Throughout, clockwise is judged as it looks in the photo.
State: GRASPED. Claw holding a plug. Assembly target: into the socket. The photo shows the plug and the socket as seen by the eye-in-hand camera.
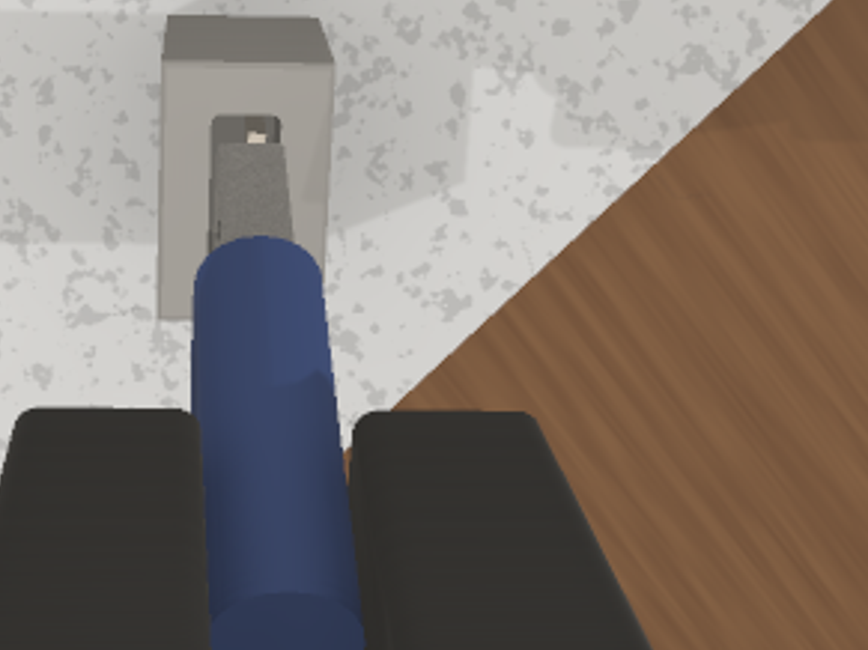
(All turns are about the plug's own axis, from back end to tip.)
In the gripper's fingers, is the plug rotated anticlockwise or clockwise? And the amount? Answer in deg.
0°
